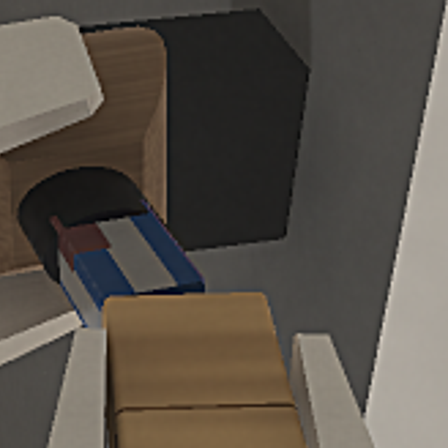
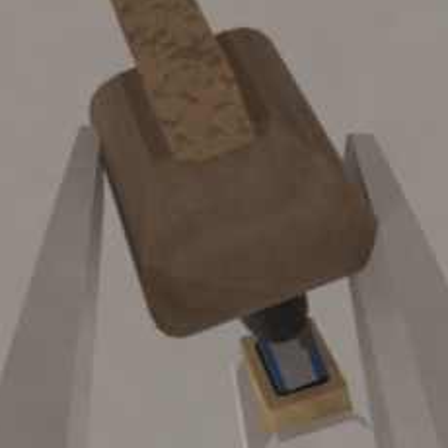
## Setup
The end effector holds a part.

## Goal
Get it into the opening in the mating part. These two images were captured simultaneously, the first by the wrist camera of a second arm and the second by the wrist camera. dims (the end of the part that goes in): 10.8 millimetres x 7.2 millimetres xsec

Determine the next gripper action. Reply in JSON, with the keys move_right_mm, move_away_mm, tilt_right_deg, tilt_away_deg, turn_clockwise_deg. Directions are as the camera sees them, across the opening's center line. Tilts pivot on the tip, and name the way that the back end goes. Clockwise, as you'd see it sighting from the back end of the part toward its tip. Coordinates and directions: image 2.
{"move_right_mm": -0.3, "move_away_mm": 2.3, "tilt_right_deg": 4, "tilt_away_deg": 15, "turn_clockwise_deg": -1}
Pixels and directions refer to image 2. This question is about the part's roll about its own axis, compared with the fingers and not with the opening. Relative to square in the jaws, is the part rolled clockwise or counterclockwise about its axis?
counterclockwise
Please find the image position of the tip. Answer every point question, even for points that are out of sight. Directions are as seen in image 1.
(154,320)
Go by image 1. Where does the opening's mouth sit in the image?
(182,342)
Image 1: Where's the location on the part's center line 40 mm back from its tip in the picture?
(40,149)
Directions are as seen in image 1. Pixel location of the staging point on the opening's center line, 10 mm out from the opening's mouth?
(171,279)
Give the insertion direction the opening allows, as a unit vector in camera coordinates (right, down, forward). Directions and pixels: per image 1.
[0.00, 0.53, -0.85]
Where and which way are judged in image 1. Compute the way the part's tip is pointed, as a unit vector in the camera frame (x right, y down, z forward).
[0.24, 0.42, -0.87]
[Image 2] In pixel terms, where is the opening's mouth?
(290,361)
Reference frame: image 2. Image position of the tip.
(290,353)
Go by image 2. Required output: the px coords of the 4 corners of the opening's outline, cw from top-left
(254,343), (302,328), (329,380), (278,396)
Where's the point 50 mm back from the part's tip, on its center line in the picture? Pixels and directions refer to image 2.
(199,117)
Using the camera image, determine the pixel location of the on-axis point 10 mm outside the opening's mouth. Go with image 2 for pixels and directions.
(276,307)
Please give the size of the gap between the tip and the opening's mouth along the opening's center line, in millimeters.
4 mm
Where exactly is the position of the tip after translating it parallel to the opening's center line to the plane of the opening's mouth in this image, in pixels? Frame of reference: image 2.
(295,372)
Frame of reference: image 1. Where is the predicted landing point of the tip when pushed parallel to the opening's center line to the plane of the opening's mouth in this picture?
(158,343)
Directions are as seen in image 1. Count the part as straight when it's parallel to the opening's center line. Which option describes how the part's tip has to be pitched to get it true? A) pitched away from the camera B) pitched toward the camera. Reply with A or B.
A
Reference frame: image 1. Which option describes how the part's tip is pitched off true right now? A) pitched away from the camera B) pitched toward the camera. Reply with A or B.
B
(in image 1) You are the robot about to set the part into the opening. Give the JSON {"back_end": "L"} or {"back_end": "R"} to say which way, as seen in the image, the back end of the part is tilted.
{"back_end": "L"}
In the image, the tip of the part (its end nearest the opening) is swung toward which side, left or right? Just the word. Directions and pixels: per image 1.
right
